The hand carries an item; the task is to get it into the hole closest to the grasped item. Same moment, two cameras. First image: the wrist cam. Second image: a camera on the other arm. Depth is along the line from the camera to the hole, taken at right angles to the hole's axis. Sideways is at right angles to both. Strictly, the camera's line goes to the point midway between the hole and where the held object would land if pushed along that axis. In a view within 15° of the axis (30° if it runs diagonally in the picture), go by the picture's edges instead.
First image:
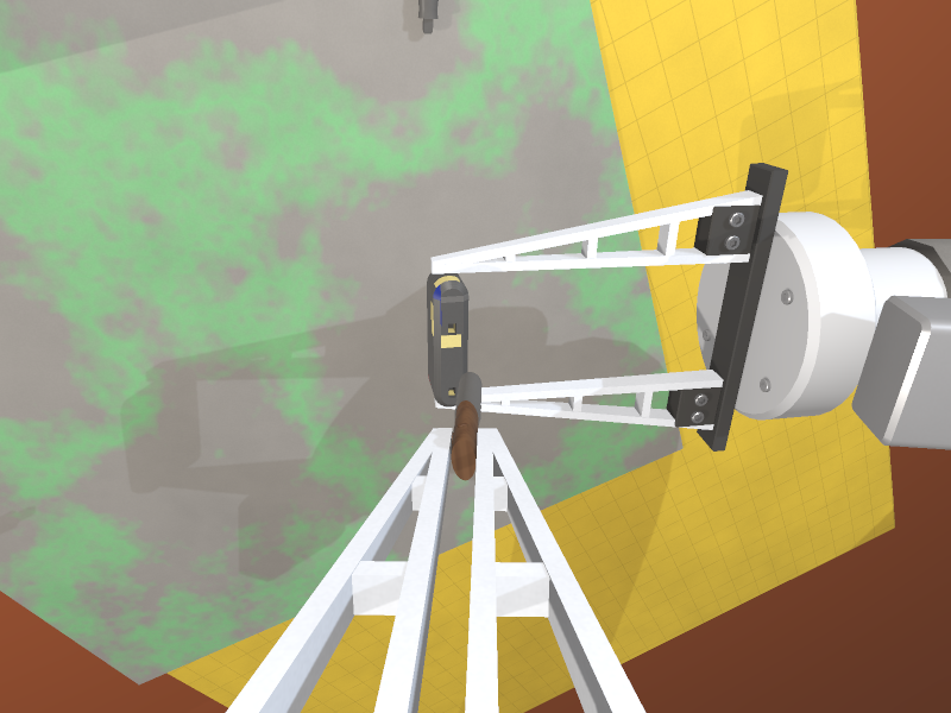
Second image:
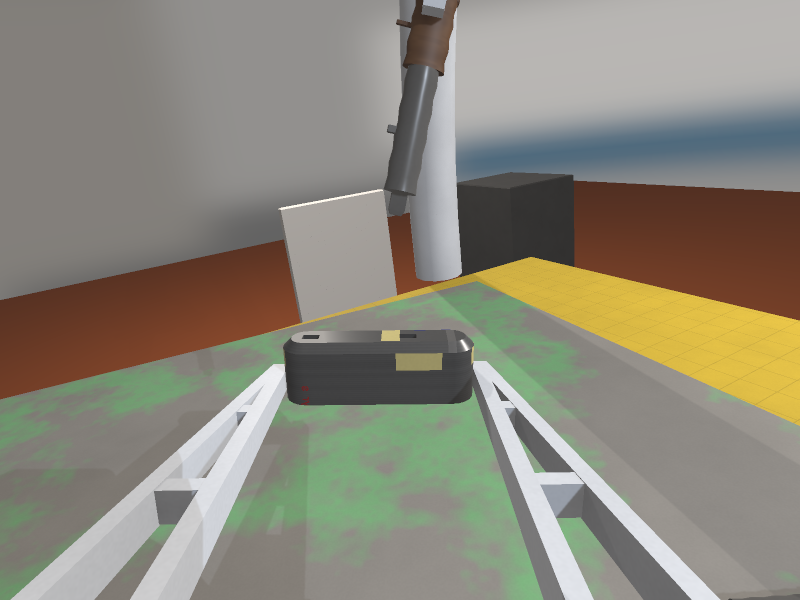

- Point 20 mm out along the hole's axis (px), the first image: (464, 355)
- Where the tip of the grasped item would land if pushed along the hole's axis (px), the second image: (397, 335)
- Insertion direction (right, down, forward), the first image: [-0.22, -0.44, 0.87]
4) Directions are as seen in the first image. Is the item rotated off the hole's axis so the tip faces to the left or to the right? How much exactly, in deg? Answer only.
Right, 8°
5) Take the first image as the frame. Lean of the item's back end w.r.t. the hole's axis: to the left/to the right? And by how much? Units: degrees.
Left, 8°
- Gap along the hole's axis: 30.3 mm
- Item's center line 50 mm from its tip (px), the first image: (464, 447)
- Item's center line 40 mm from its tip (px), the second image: (429, 39)
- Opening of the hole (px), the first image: (452, 329)
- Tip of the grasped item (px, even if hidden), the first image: (470, 379)
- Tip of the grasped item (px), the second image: (395, 215)
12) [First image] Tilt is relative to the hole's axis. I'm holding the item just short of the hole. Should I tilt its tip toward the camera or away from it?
Toward the camera.
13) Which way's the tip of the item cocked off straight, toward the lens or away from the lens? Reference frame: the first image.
Away
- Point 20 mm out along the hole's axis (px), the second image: (407, 258)
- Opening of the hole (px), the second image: (408, 335)
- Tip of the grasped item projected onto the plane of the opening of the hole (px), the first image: (451, 336)
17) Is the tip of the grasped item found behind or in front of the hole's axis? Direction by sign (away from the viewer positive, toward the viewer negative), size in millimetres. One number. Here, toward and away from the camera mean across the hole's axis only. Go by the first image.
+2.4
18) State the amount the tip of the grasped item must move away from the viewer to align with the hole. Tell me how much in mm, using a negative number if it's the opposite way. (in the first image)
-2.4
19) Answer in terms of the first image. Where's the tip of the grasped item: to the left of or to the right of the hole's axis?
Left
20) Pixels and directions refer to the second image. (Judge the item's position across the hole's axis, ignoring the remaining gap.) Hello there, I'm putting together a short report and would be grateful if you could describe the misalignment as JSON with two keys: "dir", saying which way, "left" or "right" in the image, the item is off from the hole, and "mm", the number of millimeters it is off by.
{"dir": "left", "mm": 2.7}
